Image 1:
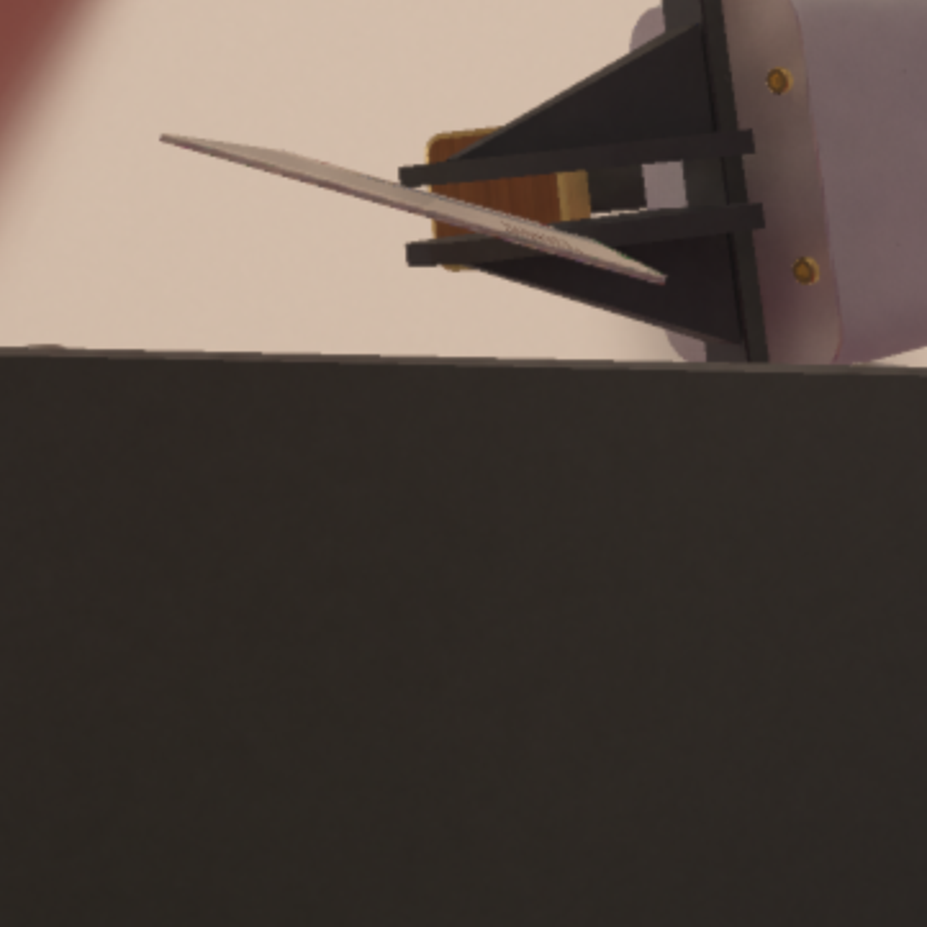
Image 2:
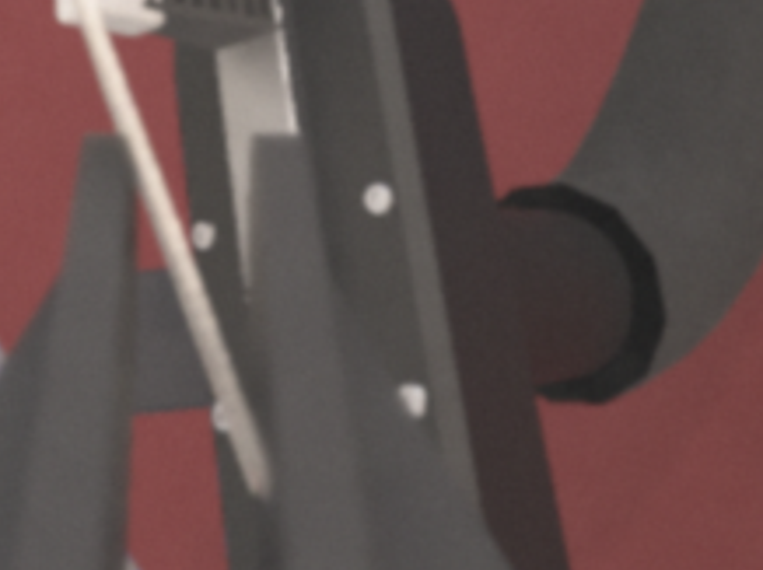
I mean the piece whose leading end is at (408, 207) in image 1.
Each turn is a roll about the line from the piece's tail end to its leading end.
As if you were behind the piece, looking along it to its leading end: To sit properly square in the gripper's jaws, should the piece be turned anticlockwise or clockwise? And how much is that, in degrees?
clockwise, 21 deg

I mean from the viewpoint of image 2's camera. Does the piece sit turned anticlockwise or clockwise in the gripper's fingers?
anticlockwise
